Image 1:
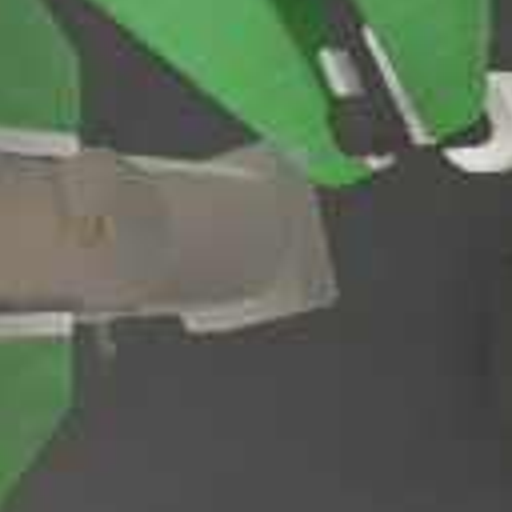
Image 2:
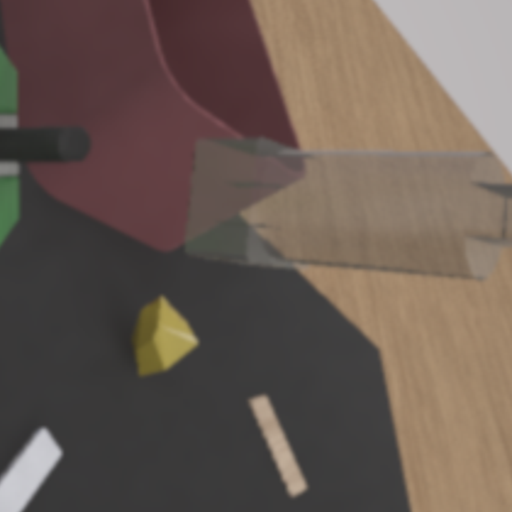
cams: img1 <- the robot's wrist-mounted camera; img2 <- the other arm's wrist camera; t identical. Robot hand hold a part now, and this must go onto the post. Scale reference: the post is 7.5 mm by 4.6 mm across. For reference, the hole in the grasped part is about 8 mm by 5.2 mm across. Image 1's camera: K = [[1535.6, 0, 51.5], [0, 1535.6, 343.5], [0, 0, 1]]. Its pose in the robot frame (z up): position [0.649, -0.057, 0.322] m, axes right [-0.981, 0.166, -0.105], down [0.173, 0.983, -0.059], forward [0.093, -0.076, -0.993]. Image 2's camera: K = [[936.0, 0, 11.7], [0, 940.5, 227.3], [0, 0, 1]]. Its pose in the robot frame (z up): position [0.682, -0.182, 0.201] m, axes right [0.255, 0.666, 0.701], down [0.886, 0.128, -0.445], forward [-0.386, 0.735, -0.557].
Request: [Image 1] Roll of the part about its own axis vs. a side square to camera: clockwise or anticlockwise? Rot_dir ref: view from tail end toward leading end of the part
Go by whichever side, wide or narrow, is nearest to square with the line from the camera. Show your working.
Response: Across its leading end, its midline runs from (248, 162) to (281, 316)
Square to the camera, that would run from (267, 159) to (262, 318)
So it's rolled about 16° anticlockwise
=> Anticlockwise

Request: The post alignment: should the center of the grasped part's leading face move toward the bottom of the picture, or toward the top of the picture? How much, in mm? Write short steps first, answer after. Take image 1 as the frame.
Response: Leading end at (264, 239), post at (346, 126)
Gap along the axis ≈ 15.8 mm
Pushed straight on, it lands at (321, 229)
Its miss has a component of 99.9 px toward the bottom of the picture
Scale that way ≈ 8.67 px/mm
Offset = 99.9 / 8.67 = 11.5 mm
=> Up, 11.5 mm

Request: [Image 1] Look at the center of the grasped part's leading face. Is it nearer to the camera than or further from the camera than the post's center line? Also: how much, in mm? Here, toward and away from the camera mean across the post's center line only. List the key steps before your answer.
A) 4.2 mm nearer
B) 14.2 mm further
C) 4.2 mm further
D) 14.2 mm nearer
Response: Image 1: leading end at (264, 239), post at (346, 126)
Image 2: leading end at (223, 203), post at (79, 144)
Let g be the gap along the axis, d the offset away from image 1's camera, and s the offset downward in image 1
s ≈ 11.5 mm
In image 1 it looks 8.8 mm out along the axis: 0.37 g + 0.93 d - 0.08 s = 8.8
In image 2 it looks 18.4 mm out along the axis: 0.84 g - 0.18 d + 0.51 s = 18.4
Solving: g = 15.8 mm, d = 4.2 mm
=> C

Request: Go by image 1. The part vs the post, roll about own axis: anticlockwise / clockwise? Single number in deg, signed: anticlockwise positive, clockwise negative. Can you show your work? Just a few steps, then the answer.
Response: Across its leading end, its midline runs from (248, 162) to (281, 316)
Matched to the post, that would run from (237, 167) to (293, 312)
So it's rolled about 10° clockwise
=> -10

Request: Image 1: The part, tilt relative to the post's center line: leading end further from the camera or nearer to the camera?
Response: Nearer

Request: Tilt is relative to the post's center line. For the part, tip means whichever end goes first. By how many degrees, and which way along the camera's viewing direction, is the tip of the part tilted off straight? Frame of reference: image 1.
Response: 3° toward the camera
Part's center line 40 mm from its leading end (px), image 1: (50, 233)
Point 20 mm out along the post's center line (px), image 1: (274, 128)
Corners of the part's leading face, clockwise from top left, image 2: (194, 136), (260, 158), (250, 264), (182, 254)
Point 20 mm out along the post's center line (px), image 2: (224, 141)
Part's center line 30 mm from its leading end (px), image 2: (475, 215)
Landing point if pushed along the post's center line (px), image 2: (116, 200)
